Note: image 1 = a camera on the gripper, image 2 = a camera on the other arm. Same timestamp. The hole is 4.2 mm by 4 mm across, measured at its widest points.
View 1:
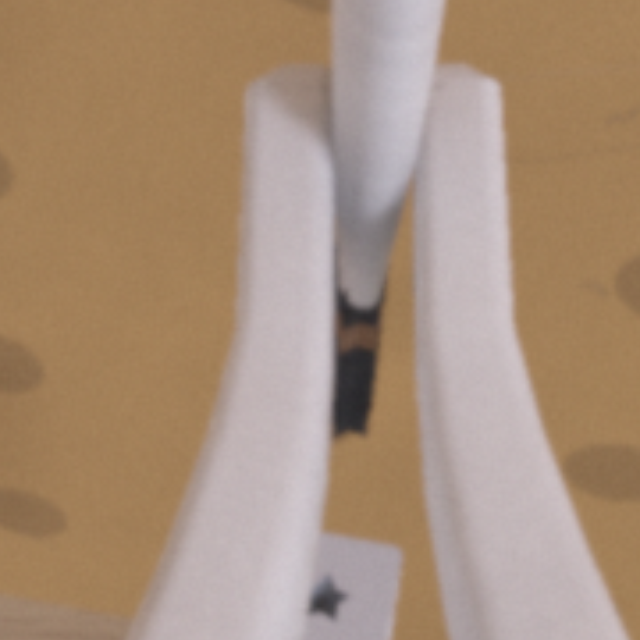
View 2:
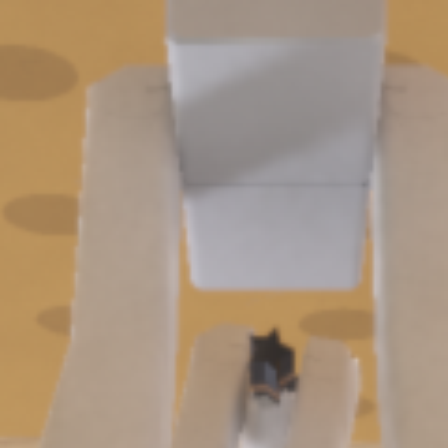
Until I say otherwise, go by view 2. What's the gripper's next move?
Swing the held workpiece's back end 9° closer to the camera, pivoting on its tip. Twist it 19° clockwise, as seen from its back end. Move the held workpiece 0.5 mm right and 0.9 mm closer to the camera. Then guide it straight in.

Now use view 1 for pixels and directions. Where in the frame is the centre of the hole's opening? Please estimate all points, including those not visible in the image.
(324, 598)

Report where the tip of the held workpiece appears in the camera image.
(346, 420)

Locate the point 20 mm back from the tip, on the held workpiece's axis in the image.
(366, 212)

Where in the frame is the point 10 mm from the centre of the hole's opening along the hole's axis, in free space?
(328, 542)

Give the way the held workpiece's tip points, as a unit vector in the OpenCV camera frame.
[-0.07, 0.72, 0.69]

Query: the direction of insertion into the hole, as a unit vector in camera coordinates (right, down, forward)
[-0.05, 0.61, 0.79]

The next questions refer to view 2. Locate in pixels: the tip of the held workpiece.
(269, 348)

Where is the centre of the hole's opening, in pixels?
(276, 210)

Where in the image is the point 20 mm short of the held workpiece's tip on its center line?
(271, 397)

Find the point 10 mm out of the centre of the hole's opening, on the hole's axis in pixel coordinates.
(276, 271)

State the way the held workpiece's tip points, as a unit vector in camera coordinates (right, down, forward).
[-0.01, -0.30, -0.95]

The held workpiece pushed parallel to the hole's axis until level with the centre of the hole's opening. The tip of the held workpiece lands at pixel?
(267, 198)

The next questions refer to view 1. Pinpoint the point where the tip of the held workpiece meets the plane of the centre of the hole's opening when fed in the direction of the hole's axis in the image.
(333, 589)
